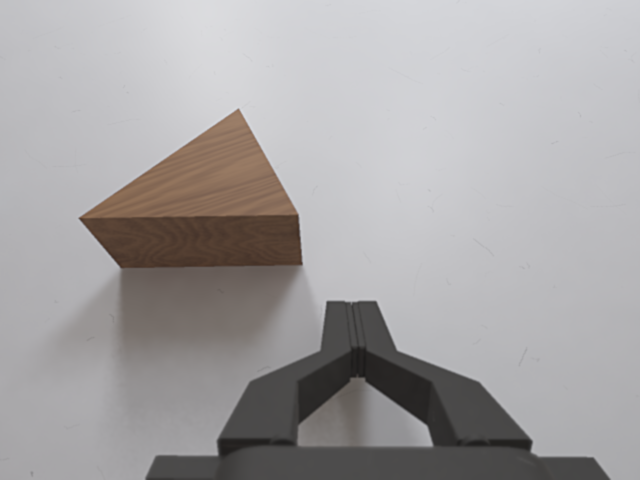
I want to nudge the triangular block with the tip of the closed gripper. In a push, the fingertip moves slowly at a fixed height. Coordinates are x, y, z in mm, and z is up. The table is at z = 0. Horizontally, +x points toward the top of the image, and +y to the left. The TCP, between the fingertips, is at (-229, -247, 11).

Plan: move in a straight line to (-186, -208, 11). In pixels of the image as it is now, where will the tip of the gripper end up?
(251, 217)

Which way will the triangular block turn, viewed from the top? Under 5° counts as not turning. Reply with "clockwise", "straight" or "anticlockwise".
anticlockwise
